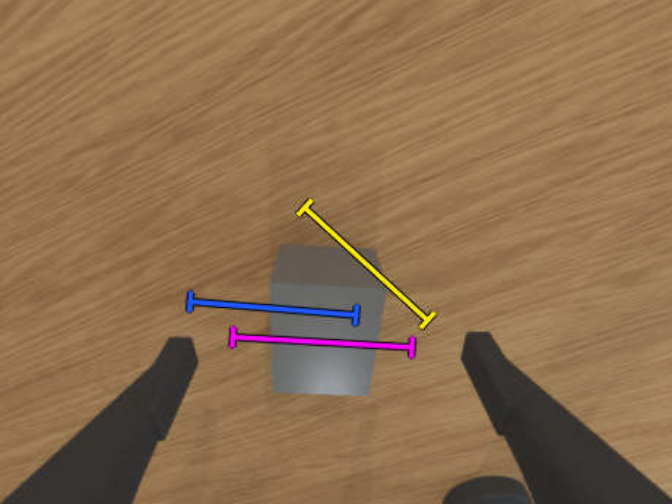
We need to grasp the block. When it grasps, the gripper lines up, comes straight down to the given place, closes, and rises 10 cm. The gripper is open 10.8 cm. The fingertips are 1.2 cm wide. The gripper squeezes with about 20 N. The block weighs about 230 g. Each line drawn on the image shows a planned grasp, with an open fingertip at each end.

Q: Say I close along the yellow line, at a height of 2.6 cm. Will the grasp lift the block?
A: No.
